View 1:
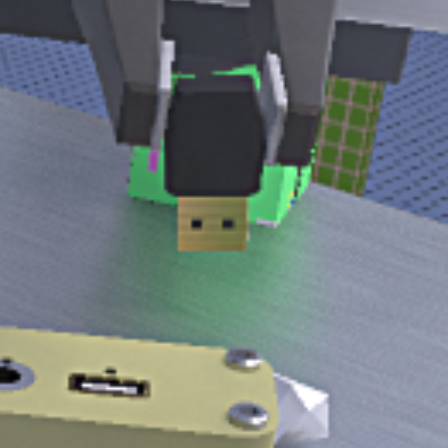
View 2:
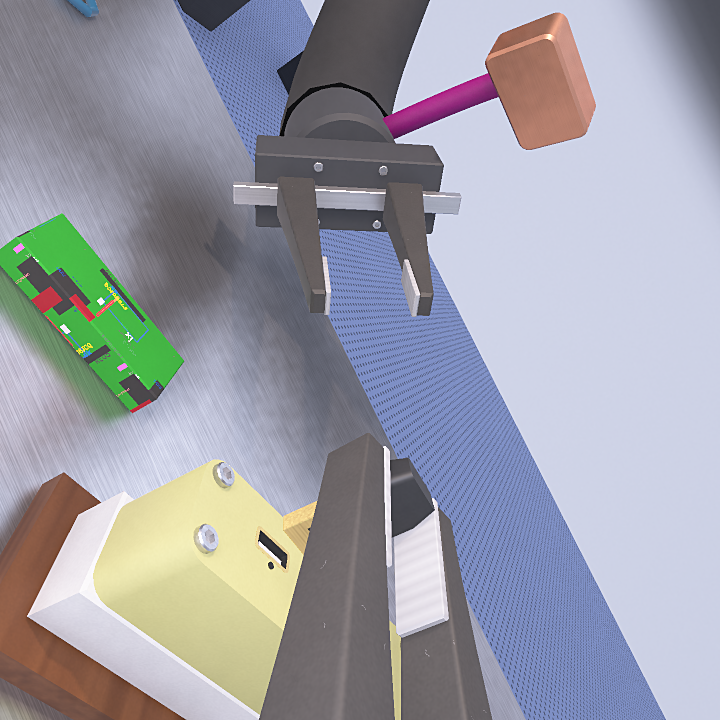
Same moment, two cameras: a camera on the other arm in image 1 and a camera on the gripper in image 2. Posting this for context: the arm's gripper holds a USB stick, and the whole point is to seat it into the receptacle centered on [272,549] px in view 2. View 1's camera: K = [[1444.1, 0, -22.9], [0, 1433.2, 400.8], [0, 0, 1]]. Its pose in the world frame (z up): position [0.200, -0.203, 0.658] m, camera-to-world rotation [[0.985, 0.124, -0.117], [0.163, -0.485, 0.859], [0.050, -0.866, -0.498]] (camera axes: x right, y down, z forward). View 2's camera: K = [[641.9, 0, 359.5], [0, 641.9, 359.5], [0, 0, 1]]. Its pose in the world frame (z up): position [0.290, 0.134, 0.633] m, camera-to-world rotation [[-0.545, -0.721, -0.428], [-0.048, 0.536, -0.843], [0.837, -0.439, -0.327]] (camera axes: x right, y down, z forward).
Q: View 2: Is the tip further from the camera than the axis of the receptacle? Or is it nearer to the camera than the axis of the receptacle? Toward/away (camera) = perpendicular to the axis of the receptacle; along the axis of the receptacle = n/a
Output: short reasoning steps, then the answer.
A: View 2: tip at (296, 539), receptacle at (272, 549)
View 1: tip at (211, 245), receptacle at (109, 386)
Let g be the gap along the axis, d the offset away from view 2's camera, and s the offset downward in view 2
s ≈ 0.0 mm
In view 2 it looks 5.5 mm out along the axis: 0.84 g + 0.54 d = 5.5
In view 1 it looks 26.8 mm out along the axis: 0.88 g - 0.36 d + 0.32 s = 26.8
Solving: g = 21.2 mm, d = -22.7 mm
Answer: Nearer
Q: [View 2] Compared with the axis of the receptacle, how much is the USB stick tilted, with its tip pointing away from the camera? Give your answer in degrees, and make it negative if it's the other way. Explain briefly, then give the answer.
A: If it were straight, the USB stick would be seen about 59° from end-on
It's seen about 69° from end-on
Its tail end leans 69 - 59 = 10° further from the camera, so its tip points nearer to the camera
Answer: -10
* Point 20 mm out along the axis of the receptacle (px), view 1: (120, 283)
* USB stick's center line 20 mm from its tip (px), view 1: (213, 143)
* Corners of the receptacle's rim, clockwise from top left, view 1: (75, 376), (144, 383), (144, 396), (73, 389)
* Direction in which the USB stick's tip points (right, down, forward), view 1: [0.08, 0.80, 0.60]
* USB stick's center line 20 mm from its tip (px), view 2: (376, 504)
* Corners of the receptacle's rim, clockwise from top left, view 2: (260, 529), (287, 555), (285, 569), (257, 543)
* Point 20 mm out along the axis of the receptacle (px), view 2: (334, 523)
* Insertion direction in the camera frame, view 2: [-0.84, 0.44, 0.33]
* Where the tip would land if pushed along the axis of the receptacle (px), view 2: (223, 571)
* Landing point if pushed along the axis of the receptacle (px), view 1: (196, 351)
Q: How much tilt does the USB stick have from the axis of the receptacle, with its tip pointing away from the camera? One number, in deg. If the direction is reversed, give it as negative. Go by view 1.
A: 8
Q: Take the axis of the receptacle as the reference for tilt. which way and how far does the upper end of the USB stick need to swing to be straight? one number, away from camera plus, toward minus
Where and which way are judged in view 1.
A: +8°
